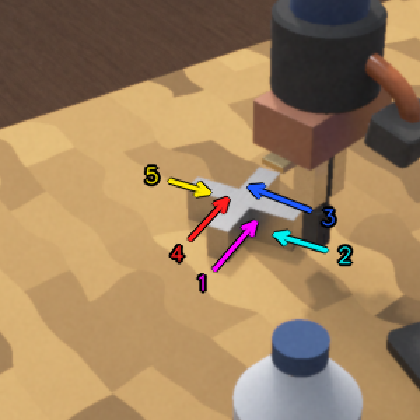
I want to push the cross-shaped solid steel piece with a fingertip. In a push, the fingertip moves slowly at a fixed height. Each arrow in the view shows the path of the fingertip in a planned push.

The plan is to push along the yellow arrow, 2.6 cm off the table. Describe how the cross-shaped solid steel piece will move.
It slides along with almost no turn.
